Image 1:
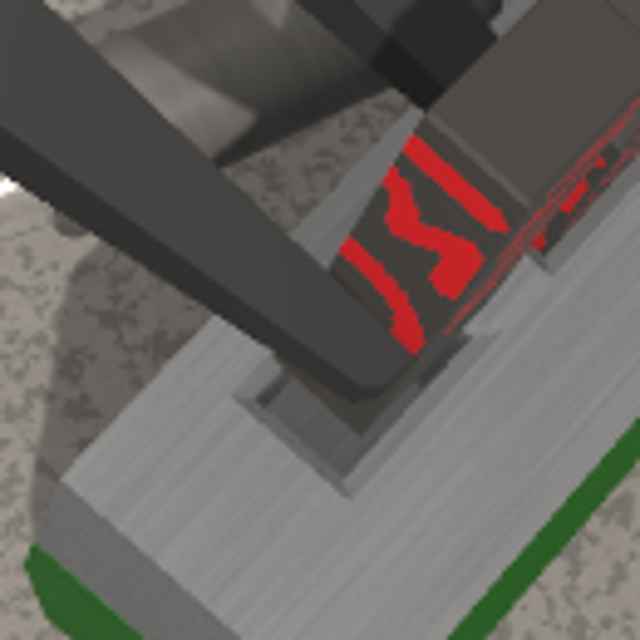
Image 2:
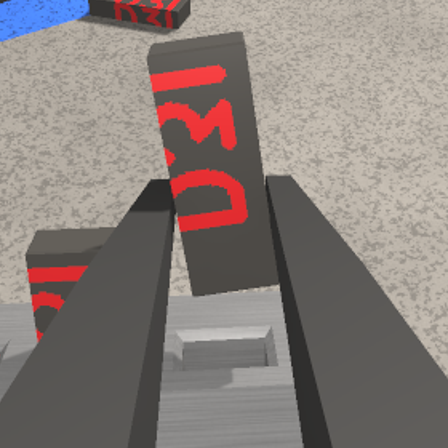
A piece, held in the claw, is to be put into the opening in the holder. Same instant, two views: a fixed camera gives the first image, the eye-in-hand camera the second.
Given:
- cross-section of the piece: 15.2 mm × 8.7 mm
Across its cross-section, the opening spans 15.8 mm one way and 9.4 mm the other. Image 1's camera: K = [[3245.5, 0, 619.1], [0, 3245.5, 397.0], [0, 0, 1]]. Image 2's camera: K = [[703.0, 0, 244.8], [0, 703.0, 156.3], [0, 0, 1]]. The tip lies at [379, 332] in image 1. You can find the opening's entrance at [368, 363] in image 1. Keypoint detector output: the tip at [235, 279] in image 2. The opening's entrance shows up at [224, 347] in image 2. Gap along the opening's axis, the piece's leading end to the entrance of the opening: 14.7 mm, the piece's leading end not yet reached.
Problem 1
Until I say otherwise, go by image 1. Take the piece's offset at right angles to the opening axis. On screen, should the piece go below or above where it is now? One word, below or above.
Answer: above
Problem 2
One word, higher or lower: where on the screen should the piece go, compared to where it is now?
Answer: higher
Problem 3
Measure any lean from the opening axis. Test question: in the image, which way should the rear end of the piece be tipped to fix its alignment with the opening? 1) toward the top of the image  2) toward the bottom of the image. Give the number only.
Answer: 2
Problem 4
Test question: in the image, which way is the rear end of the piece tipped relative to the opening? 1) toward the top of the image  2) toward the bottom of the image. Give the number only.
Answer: 1
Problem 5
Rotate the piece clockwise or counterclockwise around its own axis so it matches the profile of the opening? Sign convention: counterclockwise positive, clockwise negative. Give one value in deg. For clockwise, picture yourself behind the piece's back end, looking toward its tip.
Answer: 1
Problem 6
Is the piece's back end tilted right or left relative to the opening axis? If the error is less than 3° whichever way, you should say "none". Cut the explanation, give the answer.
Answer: right
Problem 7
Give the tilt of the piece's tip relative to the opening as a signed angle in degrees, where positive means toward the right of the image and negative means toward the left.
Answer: -4°
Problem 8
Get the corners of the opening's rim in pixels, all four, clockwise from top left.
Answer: [387, 254], [475, 332], [348, 474], [257, 394]
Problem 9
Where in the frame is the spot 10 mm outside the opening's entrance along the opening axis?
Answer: [391, 329]
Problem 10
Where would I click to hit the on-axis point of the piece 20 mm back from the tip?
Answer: [452, 228]
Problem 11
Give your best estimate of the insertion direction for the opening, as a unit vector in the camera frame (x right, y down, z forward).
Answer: [-0.25, 0.25, 0.94]
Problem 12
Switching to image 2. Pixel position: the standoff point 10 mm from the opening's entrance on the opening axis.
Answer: [222, 301]
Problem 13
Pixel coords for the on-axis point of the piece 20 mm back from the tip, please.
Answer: [218, 177]
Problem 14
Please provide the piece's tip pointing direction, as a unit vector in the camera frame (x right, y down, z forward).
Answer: [0.14, 0.92, 0.37]
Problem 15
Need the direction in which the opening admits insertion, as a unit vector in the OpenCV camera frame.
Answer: [0.02, 0.93, 0.35]
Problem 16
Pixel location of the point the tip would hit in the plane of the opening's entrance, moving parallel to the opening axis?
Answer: [237, 347]
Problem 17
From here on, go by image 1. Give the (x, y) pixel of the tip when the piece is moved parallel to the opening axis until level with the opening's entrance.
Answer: [346, 382]
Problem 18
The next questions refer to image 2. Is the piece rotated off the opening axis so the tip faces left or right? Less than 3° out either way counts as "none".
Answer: right
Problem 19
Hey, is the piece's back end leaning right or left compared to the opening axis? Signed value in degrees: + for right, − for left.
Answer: -7
